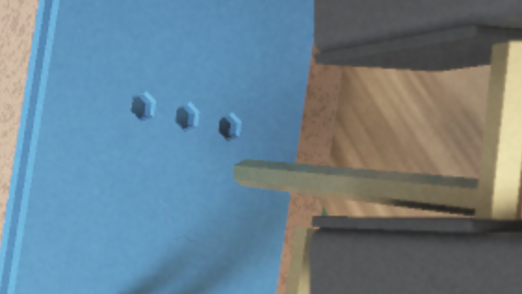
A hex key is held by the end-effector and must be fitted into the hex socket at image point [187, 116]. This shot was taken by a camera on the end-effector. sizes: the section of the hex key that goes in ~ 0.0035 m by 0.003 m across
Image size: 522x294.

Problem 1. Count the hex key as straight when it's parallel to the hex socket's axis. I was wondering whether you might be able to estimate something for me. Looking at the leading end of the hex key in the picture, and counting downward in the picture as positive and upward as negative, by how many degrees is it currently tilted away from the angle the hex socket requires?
-4°
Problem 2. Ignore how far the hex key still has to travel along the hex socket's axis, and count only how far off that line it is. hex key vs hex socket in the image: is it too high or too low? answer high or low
low
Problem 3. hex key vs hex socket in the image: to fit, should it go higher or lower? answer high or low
high
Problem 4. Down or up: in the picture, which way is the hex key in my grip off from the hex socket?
down
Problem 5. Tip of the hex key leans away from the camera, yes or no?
Yes
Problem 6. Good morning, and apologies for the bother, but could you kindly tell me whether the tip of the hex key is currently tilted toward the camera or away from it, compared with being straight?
Away
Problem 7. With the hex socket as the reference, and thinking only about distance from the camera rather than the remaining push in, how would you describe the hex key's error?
Closer to the camera than the target
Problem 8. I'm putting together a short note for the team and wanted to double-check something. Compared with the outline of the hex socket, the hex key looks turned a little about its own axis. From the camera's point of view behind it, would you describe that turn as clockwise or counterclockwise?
Counterclockwise
